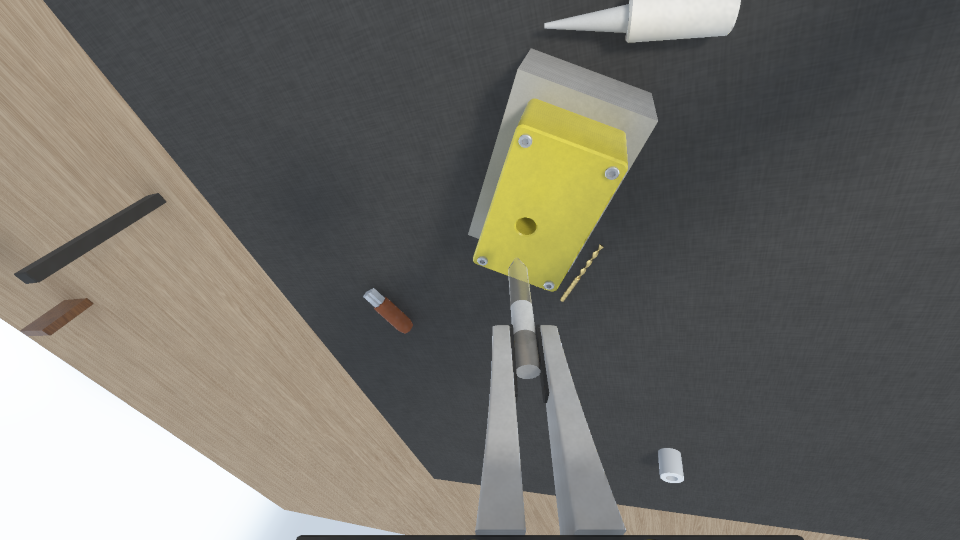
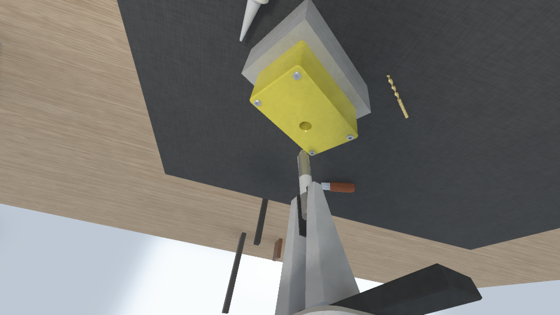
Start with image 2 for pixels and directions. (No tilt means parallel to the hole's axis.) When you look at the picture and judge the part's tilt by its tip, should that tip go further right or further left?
The tip should go further right.
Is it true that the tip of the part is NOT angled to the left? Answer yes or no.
no
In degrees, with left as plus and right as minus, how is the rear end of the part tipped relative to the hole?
-7.5°
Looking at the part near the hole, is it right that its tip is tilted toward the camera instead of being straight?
No
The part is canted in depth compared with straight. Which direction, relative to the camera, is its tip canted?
Away from the camera
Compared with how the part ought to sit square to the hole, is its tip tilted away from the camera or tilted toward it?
Away from the camera
